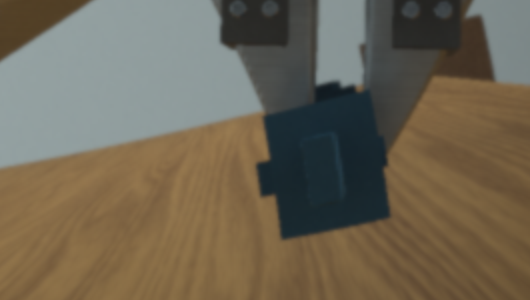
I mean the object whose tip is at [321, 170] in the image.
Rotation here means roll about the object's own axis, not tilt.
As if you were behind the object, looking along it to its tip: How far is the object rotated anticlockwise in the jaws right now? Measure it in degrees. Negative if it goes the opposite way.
-16
